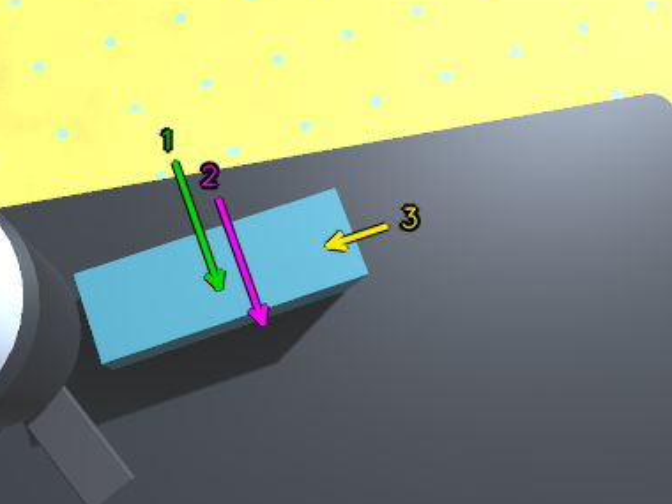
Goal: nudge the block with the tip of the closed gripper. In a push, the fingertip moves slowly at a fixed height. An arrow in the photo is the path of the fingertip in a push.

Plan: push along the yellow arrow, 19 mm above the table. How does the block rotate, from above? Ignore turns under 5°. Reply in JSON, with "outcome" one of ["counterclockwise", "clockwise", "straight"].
{"outcome": "straight"}
